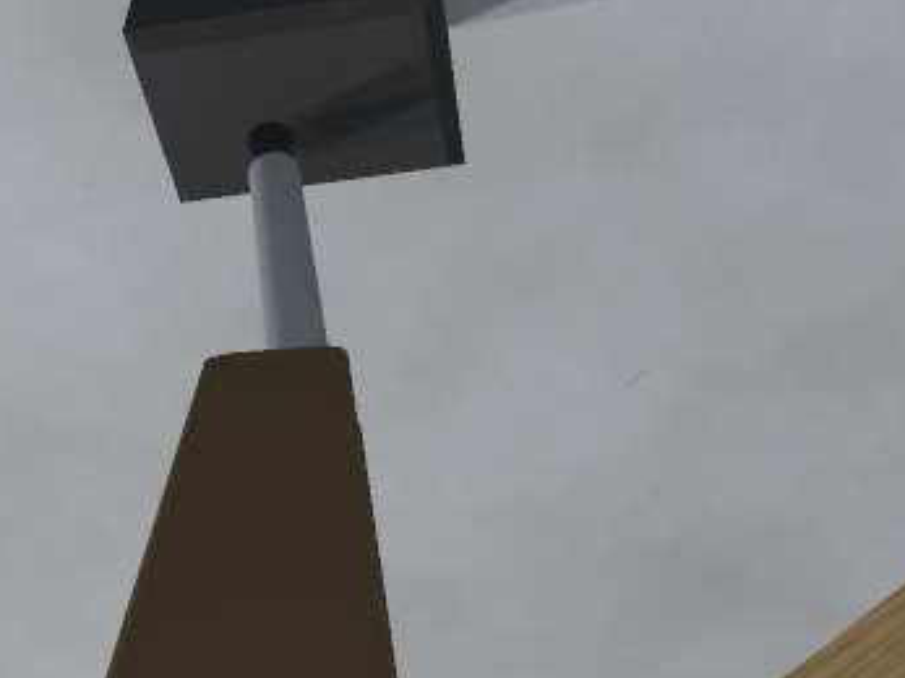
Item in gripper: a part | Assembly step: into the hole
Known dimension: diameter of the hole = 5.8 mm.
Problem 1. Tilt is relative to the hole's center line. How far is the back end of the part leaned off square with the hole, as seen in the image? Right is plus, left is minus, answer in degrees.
7°
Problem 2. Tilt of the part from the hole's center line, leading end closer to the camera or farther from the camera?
Farther
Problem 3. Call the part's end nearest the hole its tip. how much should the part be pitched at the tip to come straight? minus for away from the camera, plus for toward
+5°
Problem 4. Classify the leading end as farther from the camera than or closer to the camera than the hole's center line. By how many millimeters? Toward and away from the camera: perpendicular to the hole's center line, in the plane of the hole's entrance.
0.4 mm farther
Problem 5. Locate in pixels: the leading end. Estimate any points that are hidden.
x=273, y=169
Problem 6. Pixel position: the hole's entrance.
x=272, y=142
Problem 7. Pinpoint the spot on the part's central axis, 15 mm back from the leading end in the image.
x=285, y=256
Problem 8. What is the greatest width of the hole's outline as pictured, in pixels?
51
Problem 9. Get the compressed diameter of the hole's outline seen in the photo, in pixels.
40
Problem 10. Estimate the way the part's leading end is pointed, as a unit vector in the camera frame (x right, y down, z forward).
[-0.13, -0.52, 0.85]
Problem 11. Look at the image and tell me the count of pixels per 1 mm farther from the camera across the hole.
7.0
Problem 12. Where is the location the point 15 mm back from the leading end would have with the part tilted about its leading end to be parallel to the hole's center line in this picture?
x=266, y=265
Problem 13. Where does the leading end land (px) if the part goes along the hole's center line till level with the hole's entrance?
x=275, y=145
